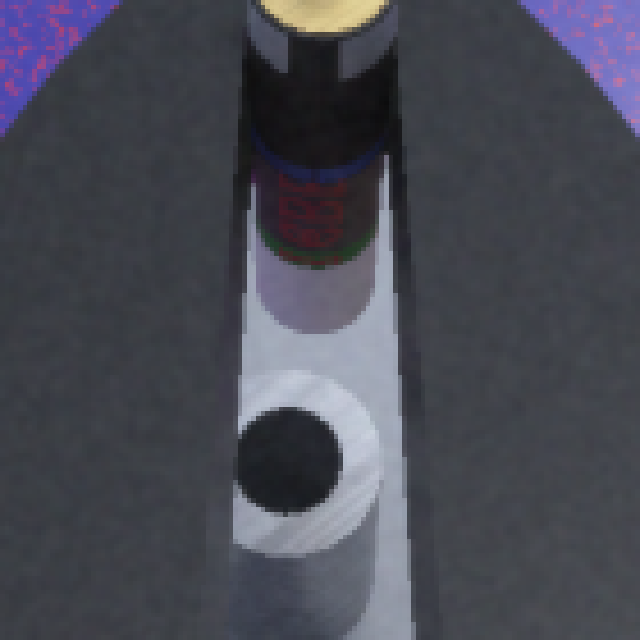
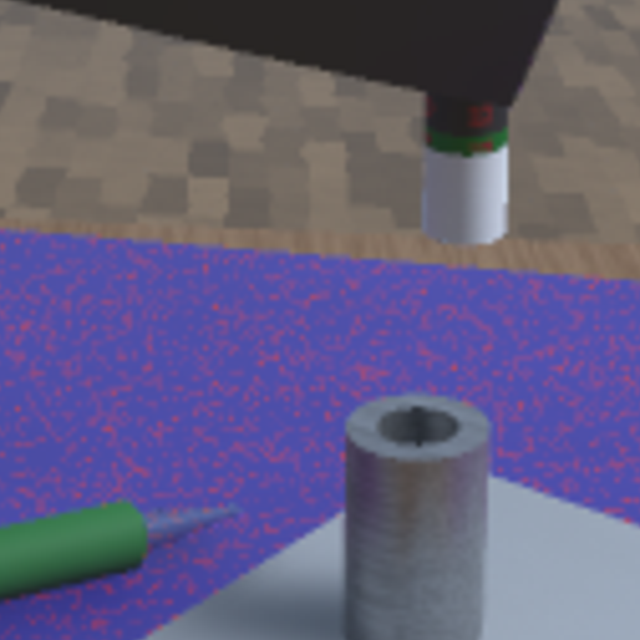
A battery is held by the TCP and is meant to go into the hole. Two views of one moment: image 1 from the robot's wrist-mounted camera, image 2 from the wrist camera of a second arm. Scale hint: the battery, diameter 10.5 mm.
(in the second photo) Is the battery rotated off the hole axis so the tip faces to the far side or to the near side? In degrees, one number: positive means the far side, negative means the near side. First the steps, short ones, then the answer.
Tip at (464, 231)
10 mm back along its center line: (465, 156)
If it were straight, that would be at (466, 156)
The difference has a component of 0.5 px to the near side
At about 2.8 px/mm, that's 0.5 / 2.8 = 0.2 mm
Its rear end leans asin(0.2 / 10) = 1° that way, so its tip points to the far side
So: 1
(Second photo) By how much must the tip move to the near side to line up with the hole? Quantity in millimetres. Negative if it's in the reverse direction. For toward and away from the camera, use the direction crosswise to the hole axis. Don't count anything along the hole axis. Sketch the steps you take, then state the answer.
The second photo: tip at (464, 231), hole at (418, 426)
The first photo: tip at (314, 280), hole at (287, 460)
Let g be the gap along the axis, d the offset away from the second photo's camera, and s the offset to the right in the second photo
s ≈ 5.1 mm
In the second photo it looks 24.1 mm out along the axis: 0.89 g + 0.45 d = 24.1
In the first photo it looks 3.0 mm across the axis (right is positive): -0.95 d + 0.32 s = 3.0
Solving: g = 27.8 mm, d = -1.4 mm
So: -1.4
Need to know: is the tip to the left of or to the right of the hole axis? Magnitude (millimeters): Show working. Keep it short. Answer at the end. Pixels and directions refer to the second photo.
Tip at (464, 231), hole at (418, 426)
Gap along the axis ≈ 27.7 mm
Pushed straight in, it lands at (458, 431)
Its miss has a component of 40.1 px right
Scale that way ≈ 7.78 px/mm
Offset = 40.1 / 7.78 = 5.2 mm
So: 5.2 mm right
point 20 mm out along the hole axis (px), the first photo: (284, 368)
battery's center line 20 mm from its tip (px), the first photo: (318, 160)
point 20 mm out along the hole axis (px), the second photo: (421, 282)
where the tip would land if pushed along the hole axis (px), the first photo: (315, 415)
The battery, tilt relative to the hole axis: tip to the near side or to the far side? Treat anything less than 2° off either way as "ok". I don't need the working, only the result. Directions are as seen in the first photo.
ok
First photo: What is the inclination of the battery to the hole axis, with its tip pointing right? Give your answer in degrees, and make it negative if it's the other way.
-1
